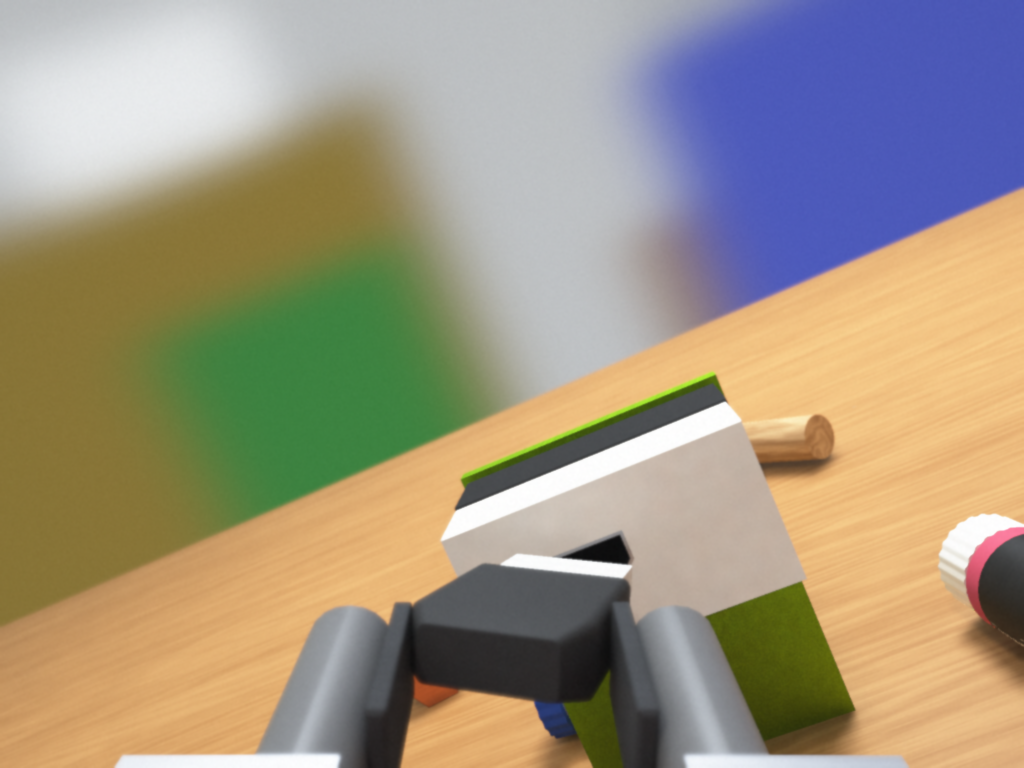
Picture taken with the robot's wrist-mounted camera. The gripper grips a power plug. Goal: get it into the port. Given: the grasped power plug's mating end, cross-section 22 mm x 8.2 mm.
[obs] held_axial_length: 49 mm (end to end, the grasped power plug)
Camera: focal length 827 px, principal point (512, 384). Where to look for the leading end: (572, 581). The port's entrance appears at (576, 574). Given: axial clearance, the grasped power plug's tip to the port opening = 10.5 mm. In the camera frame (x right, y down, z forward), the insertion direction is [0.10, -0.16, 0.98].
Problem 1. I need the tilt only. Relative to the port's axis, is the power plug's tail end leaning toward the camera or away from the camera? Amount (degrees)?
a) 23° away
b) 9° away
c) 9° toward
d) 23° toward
c

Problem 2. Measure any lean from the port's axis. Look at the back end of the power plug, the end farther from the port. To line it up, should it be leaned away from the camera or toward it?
Away

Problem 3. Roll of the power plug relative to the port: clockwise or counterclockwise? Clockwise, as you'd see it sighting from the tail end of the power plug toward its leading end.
clockwise

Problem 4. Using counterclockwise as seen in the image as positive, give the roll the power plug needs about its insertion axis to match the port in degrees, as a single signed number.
24

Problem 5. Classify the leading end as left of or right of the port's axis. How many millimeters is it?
1 mm left

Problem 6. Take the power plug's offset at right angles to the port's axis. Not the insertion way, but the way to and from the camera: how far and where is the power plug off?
3 mm too close to the camera

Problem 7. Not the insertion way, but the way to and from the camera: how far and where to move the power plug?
3 mm farther from the camera

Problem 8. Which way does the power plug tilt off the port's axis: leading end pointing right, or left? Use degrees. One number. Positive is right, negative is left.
12

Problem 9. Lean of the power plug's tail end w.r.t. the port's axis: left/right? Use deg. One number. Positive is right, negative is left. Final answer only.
-12

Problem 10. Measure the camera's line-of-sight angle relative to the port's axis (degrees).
22

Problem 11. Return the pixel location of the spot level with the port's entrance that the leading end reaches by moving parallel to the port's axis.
(574, 560)

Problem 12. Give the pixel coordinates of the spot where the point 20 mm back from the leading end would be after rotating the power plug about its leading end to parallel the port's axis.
(569, 630)

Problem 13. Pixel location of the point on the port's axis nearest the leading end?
(574, 595)
